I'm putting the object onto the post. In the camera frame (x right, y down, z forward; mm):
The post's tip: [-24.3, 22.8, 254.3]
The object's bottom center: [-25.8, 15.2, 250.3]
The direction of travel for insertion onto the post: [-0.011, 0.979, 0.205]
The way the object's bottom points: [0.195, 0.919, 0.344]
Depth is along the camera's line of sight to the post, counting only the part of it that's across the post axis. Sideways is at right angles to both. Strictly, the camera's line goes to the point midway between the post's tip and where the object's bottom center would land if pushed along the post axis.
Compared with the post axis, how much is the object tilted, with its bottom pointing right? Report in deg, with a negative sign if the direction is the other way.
+13

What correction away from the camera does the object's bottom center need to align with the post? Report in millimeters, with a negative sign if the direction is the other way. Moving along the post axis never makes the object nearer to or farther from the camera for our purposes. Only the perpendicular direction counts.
+2.2

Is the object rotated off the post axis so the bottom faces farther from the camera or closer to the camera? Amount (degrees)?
8° farther

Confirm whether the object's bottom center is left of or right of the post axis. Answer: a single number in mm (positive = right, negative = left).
-1.9
